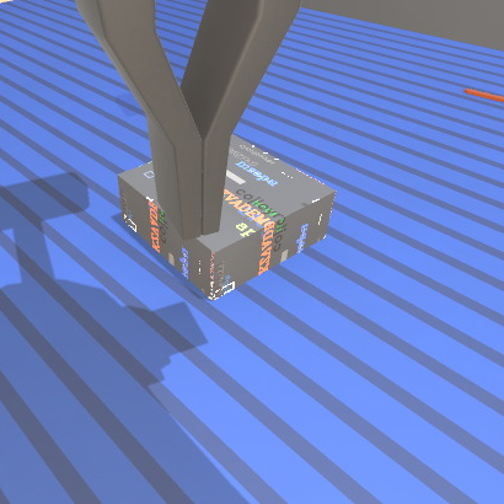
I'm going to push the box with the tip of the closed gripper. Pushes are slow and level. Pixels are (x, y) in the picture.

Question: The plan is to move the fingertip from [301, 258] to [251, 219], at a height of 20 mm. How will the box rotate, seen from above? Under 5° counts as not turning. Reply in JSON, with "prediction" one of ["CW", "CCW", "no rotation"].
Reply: {"prediction": "no rotation"}

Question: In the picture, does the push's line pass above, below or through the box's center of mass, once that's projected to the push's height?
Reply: Through it

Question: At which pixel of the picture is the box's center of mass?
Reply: [221, 206]

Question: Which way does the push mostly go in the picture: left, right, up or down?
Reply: left
